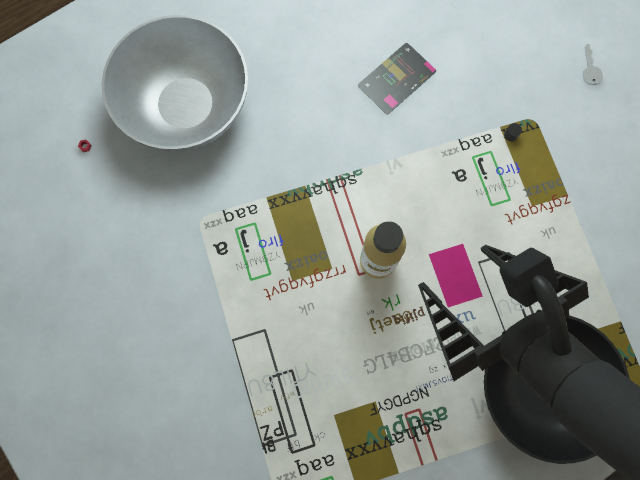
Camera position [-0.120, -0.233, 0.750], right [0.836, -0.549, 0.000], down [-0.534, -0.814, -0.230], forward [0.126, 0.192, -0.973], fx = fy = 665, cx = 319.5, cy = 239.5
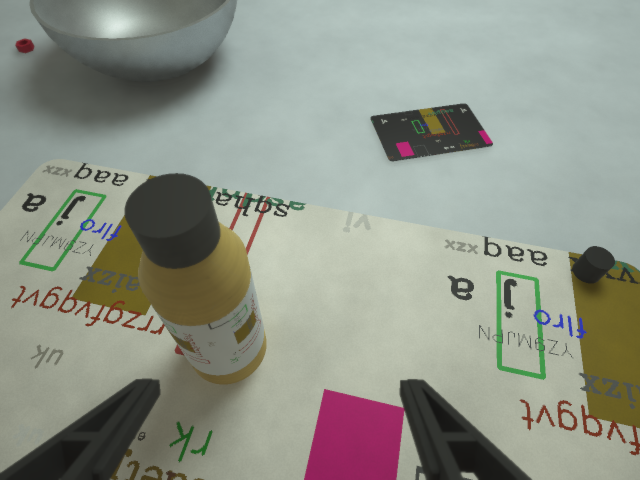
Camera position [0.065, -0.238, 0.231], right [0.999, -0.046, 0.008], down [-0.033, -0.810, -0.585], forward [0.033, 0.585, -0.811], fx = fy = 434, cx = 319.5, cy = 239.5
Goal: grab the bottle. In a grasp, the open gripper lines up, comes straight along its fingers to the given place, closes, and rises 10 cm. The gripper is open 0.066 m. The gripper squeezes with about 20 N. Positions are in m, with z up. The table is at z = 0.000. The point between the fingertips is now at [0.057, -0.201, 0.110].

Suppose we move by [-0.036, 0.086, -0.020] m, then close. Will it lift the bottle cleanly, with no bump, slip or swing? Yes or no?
Yes

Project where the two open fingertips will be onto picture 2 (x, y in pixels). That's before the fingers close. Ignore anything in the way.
[122, 201] and [277, 202]

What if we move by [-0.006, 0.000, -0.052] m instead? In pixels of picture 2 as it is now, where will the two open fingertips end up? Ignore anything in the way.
[185, 430] and [363, 430]

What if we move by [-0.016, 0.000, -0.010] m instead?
[114, 399] and [339, 399]

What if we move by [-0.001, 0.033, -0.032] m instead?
[197, 326] and [371, 326]

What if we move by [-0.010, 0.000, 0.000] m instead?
[123, 387] and [362, 388]

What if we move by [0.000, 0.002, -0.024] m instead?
[183, 402] and [386, 402]

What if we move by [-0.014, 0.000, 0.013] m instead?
[87, 372] and [351, 372]

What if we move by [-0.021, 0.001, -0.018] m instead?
[107, 403] and [321, 404]

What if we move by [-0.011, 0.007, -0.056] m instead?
[177, 414] and [347, 415]
